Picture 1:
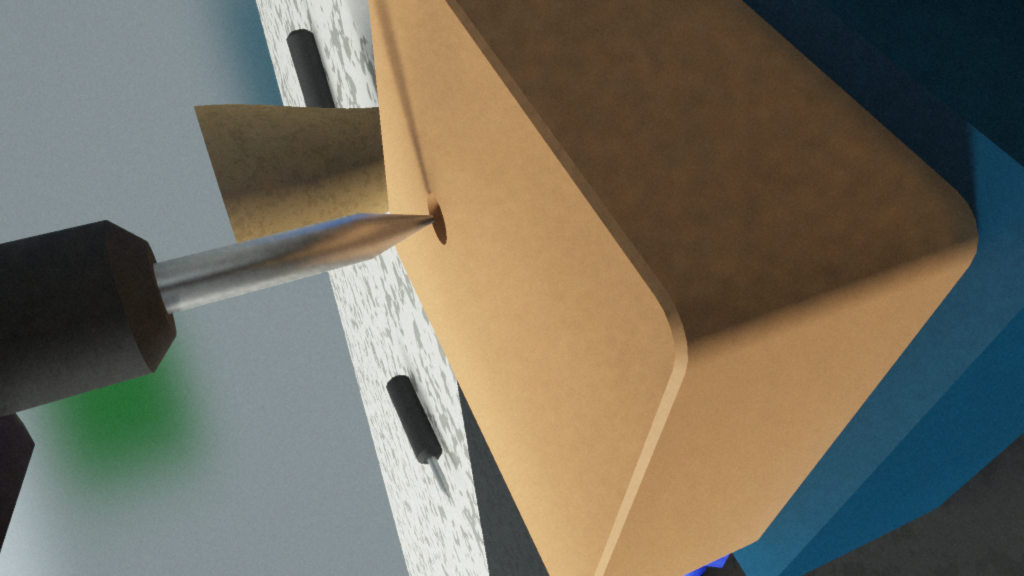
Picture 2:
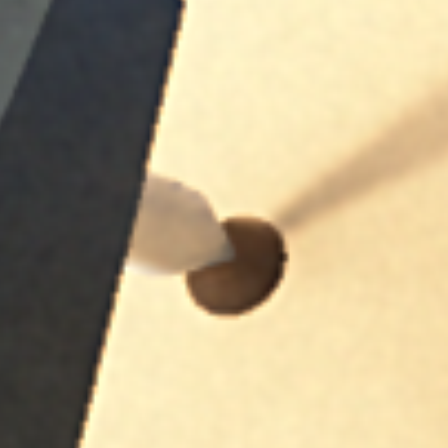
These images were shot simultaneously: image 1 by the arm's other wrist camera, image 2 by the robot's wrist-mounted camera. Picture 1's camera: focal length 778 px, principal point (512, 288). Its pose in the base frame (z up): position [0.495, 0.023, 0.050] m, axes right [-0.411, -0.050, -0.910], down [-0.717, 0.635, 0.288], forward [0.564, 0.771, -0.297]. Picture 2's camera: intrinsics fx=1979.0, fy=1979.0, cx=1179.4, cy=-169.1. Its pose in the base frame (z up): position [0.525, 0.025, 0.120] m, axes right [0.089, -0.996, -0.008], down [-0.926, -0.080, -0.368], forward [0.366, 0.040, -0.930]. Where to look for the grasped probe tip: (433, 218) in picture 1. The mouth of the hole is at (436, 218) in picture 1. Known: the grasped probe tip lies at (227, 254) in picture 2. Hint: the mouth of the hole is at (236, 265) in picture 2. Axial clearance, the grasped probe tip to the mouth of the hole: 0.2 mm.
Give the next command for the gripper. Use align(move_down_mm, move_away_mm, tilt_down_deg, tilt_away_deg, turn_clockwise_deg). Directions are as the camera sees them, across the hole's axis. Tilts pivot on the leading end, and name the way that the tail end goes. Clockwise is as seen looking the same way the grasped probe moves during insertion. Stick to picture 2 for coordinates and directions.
align(0.3, -0.5, 0, 2, 0)
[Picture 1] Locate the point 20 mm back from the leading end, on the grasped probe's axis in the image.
(166, 287)
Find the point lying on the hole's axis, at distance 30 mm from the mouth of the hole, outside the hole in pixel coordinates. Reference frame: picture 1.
(14, 335)
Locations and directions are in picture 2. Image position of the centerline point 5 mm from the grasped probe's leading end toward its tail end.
(174, 233)
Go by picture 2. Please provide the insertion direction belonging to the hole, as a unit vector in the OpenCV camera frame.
[0.01, 0.37, 0.93]
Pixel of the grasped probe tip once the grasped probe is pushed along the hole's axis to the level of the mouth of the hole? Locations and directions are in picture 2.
(229, 254)
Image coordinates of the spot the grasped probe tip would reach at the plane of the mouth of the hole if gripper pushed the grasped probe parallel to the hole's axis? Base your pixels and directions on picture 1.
(434, 218)
